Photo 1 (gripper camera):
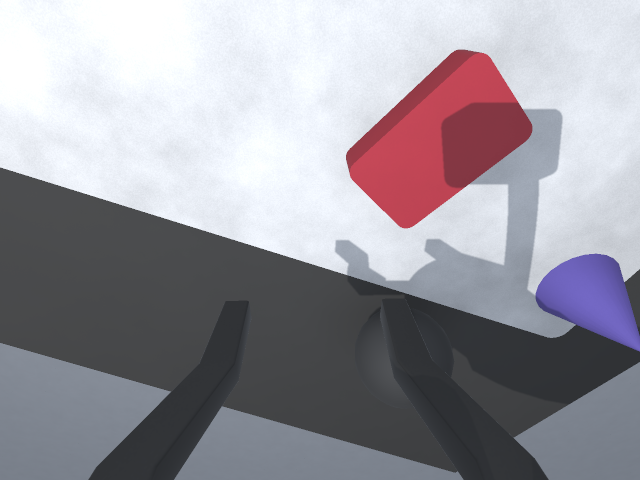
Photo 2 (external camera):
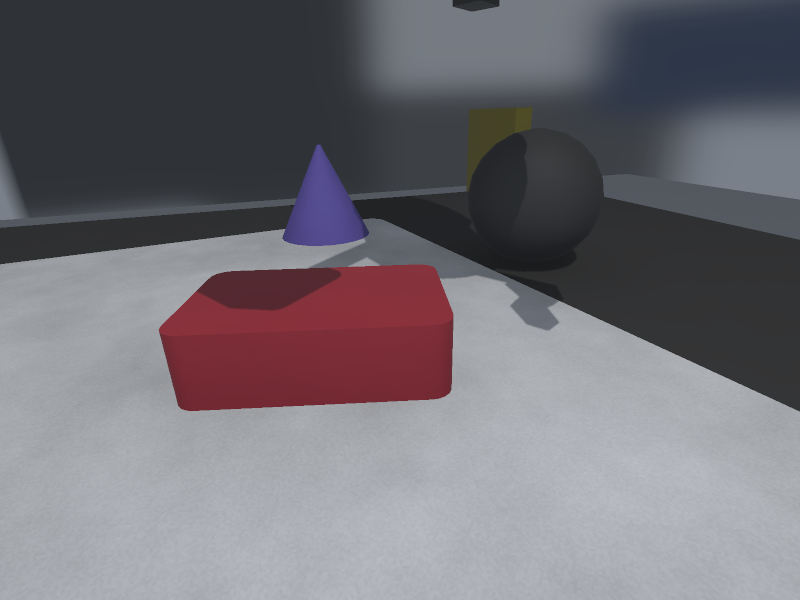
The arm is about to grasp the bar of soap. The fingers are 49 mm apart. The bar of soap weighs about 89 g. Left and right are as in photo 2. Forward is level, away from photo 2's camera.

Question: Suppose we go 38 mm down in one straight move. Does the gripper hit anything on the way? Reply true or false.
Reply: false
